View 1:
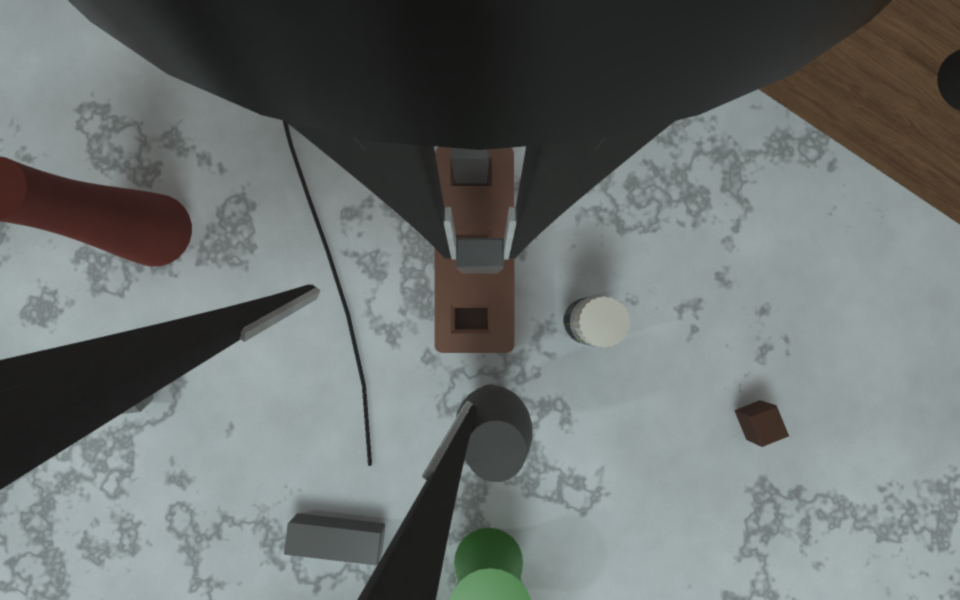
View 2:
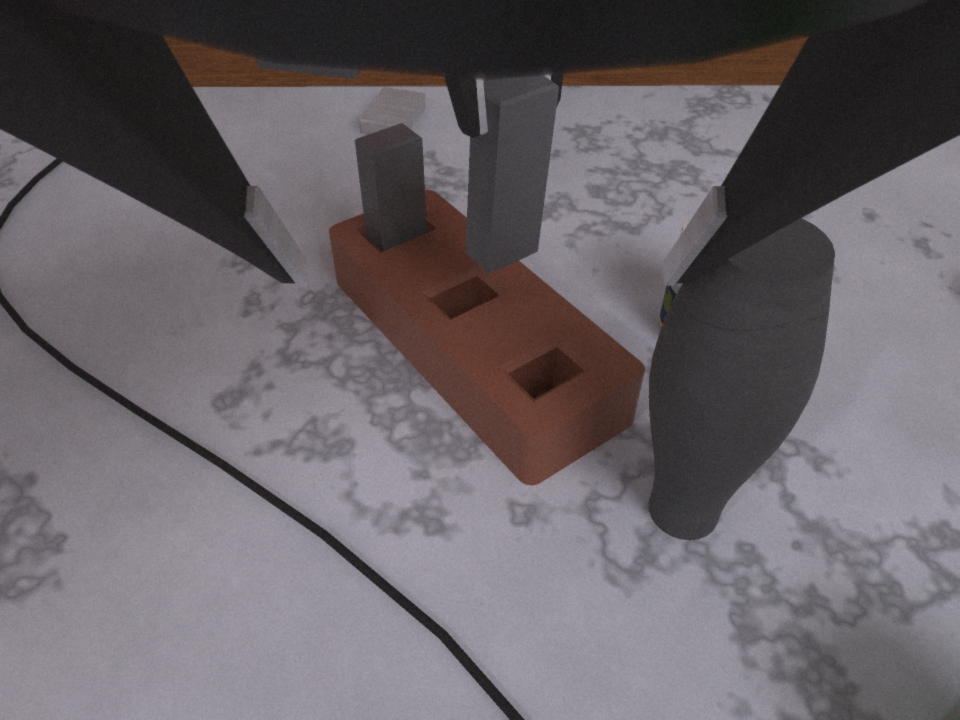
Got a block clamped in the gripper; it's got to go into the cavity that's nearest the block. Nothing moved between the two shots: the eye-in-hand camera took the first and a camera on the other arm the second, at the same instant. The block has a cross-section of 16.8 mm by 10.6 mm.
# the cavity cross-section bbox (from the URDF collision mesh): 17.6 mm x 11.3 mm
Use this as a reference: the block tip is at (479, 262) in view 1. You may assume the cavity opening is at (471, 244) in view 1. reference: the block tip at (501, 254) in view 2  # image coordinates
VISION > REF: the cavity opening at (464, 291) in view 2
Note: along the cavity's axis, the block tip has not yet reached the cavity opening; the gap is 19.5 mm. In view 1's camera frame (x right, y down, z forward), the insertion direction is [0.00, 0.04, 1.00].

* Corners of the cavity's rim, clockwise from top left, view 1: (454, 233), (488, 233), (488, 255), (454, 255)
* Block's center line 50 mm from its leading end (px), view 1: (480, 252)
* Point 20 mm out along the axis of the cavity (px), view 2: (463, 237)
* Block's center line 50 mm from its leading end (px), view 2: (515, 85)
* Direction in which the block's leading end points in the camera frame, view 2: [-0.05, 0.66, 0.75]
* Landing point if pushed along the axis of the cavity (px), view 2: (499, 307)
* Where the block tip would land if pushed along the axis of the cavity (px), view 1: (479, 267)
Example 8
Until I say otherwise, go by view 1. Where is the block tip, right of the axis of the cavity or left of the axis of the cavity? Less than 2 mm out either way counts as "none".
Right
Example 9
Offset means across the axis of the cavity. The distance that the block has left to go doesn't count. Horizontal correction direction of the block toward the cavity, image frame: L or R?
L
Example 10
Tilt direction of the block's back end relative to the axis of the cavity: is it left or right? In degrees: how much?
0°
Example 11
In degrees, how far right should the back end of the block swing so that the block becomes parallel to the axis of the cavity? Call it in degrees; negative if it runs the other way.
0
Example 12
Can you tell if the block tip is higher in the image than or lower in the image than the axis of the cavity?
Lower
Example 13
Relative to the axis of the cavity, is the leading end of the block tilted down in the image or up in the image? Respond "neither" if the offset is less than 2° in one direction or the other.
Up
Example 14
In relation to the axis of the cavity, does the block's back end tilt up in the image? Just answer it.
No
